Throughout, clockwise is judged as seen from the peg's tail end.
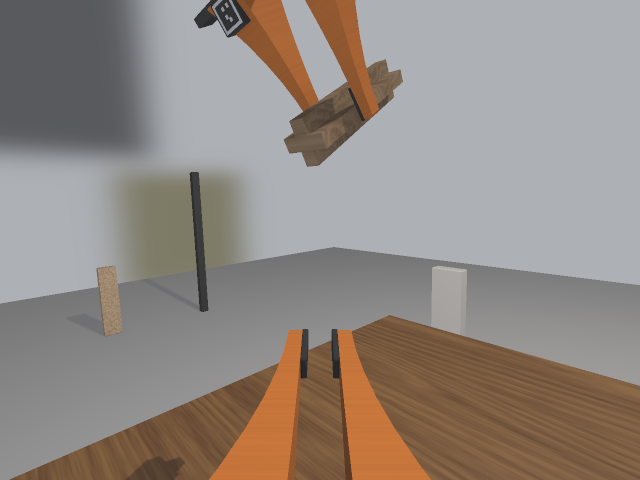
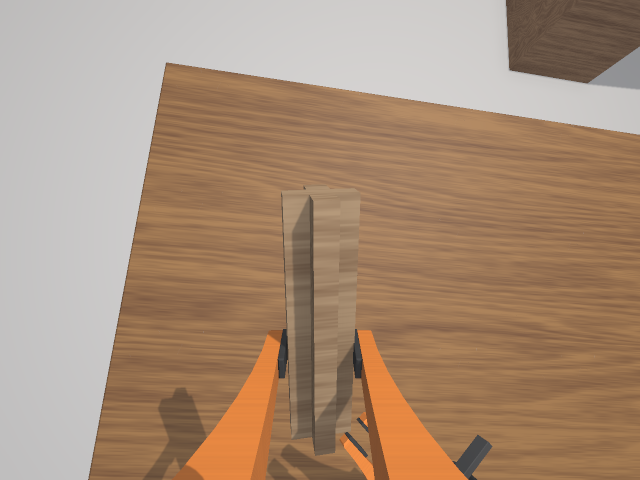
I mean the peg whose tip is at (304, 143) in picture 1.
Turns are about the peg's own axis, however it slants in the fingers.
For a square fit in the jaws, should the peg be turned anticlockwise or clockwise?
Clockwise
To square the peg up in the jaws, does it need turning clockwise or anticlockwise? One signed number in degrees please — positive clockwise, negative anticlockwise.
9
